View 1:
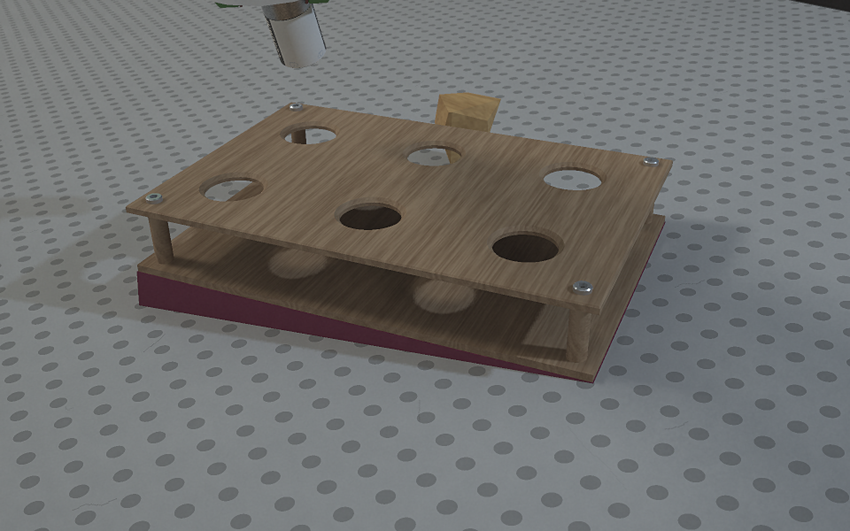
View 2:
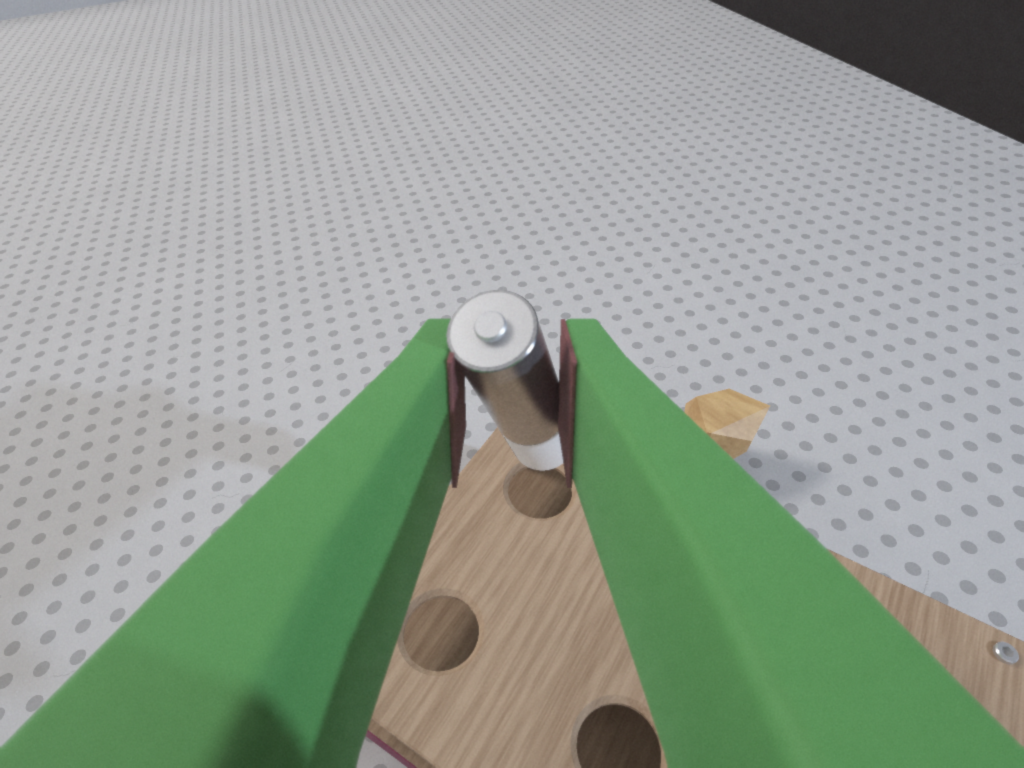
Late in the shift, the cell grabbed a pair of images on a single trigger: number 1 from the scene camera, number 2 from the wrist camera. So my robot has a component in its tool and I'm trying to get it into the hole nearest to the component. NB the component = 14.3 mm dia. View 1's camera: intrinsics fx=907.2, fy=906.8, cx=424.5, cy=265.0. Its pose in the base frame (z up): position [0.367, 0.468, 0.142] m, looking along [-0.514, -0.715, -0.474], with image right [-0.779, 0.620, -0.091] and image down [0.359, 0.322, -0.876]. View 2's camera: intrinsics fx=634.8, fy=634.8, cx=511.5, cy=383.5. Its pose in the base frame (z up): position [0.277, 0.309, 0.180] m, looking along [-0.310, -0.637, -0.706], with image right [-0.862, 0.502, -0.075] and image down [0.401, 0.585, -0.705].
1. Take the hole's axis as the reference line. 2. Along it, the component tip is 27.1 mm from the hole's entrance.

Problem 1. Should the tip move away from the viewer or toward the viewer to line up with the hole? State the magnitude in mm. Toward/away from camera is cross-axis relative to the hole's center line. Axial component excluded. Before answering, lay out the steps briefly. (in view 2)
View 2: tip at (543, 439), hole at (540, 488)
View 1: tip at (303, 54), hole at (310, 132)
Let g be the gap along the axis, d the offset away from view 2's camera, and s the offset to the right in view 2
s ≈ 0.2 mm
In view 2 it looks 10.6 mm out along the axis: 0.55 g + 0.84 d = 10.6
In view 1 it looks 23.3 mm out along the axis: 0.93 g + 0.37 d - 0.03 s = 23.3
Solving: g = 27.1 mm, d = -5.1 mm
Answer: Away, 5.1 mm

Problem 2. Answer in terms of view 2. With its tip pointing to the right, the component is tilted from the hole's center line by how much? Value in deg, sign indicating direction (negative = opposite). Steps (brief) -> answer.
Tip at (543, 439)
50 mm back along its center line: (491, 328)
If it were straight, that would be at (555, 252)
The difference has a component of 56.7 px to the left
At about 6.38 px/mm, that's 56.7 / 6.38 = 8.9 mm
Its rear end leans asin(8.9 / 50) = 10° that way, so its tip points to the right
Answer: +10

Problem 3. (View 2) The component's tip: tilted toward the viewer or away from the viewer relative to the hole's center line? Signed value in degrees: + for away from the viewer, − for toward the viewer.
+18

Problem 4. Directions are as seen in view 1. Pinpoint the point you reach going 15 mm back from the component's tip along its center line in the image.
(289, 11)

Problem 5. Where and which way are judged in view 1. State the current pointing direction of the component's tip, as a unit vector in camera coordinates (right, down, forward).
[0.17, 0.64, 0.75]

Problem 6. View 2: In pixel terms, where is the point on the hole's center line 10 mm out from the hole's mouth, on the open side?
(541, 465)

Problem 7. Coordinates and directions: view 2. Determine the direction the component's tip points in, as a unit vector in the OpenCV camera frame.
[0.20, 0.41, 0.89]

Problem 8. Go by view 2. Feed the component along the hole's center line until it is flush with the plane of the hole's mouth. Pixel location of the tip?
(539, 504)

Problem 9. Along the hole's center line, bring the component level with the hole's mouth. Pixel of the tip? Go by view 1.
(310, 138)

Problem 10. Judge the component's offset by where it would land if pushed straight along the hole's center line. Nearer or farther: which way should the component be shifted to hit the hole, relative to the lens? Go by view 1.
Farther
